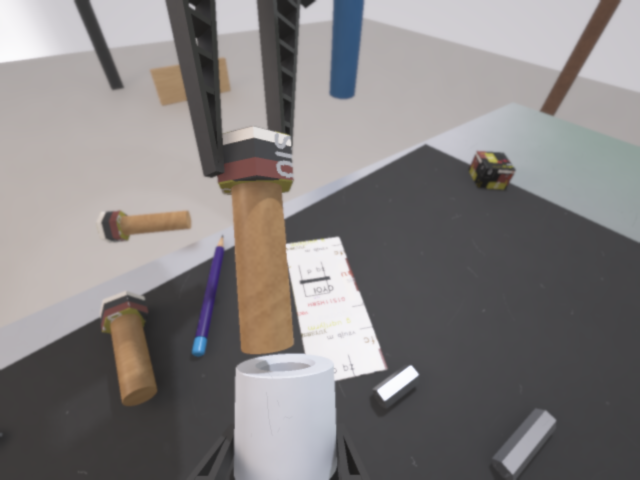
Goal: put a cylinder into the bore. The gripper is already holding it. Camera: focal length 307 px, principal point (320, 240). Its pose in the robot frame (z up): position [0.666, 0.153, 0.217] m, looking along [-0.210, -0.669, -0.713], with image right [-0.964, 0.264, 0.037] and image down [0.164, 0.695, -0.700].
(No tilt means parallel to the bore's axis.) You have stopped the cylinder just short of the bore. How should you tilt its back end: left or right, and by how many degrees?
Right, 4°

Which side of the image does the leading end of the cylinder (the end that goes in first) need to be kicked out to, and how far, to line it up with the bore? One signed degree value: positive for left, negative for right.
4°

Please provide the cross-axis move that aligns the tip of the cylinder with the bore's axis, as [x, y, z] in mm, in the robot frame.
[-6.7, -2.6, -5.7]

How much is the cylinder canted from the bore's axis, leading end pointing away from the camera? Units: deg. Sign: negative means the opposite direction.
4

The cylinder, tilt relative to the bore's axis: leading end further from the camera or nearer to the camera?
further

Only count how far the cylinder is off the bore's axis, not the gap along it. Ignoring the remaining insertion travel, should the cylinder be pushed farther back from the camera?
Yes.

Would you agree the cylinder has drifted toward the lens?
Yes

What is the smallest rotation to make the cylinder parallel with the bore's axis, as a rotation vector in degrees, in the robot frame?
[4, -3, -3]

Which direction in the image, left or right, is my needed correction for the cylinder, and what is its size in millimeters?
Right, 7 mm

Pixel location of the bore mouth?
(285, 363)

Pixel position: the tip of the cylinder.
(267, 346)

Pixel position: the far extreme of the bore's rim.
(285, 358)

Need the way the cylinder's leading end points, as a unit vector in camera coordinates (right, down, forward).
[0.08, 0.99, -0.08]

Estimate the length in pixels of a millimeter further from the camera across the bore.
0.6

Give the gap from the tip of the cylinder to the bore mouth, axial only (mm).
8 mm

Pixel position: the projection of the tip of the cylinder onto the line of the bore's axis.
(285, 342)

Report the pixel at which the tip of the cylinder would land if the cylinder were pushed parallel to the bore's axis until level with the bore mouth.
(267, 368)

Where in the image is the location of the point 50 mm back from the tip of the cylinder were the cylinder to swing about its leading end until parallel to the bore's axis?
(268, 210)

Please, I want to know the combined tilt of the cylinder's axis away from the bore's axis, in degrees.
6°
